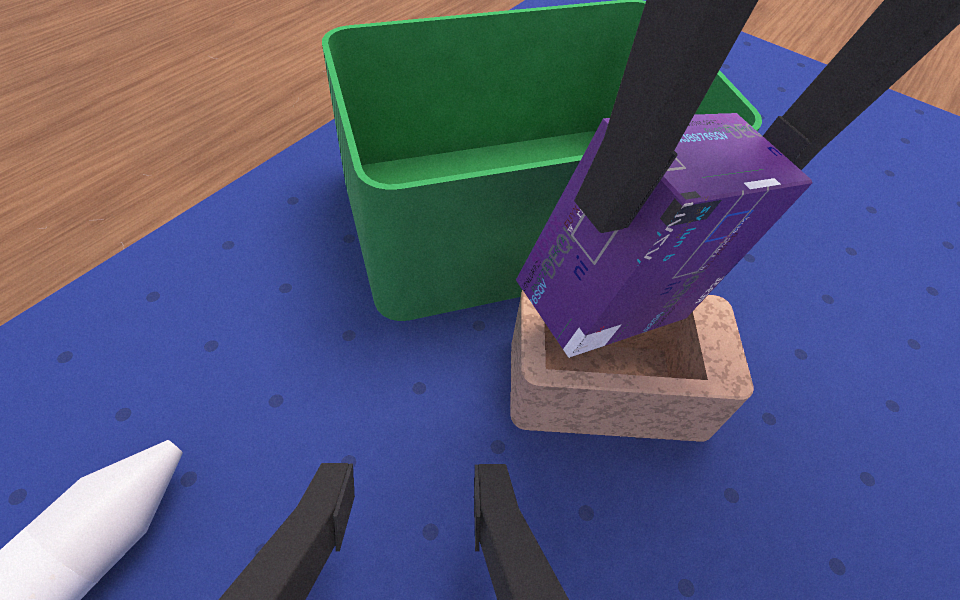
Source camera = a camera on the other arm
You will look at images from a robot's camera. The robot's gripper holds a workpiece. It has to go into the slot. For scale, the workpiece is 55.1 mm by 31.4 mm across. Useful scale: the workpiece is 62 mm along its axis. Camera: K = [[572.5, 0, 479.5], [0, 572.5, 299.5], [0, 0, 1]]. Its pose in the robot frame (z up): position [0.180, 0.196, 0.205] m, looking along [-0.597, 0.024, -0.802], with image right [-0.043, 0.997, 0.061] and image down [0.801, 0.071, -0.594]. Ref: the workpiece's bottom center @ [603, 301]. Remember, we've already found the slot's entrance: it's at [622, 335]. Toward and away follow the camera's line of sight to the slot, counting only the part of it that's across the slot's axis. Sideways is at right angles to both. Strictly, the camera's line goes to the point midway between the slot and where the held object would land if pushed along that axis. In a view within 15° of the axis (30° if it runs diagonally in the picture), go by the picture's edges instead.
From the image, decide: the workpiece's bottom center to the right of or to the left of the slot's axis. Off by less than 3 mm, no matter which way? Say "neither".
Left
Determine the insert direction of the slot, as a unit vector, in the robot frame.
[0.00, 0.00, -1.00]
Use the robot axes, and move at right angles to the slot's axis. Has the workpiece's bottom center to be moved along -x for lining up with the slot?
No
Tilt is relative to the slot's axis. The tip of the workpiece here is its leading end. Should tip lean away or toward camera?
away
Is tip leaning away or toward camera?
toward
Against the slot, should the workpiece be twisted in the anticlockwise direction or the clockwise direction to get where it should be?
clockwise
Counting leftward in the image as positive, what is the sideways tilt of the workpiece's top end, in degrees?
-10.9°
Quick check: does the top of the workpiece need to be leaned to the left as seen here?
Yes.
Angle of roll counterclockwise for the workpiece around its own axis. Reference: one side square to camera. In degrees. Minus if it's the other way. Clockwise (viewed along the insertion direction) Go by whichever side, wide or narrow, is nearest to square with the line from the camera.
-26.7
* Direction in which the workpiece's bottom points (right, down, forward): [-0.31, 0.63, 0.71]
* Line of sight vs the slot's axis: 37.1°
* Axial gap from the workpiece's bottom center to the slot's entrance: 16.6 mm
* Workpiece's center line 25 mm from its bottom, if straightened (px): [622, 252]
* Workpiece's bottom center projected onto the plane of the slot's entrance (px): [592, 328]
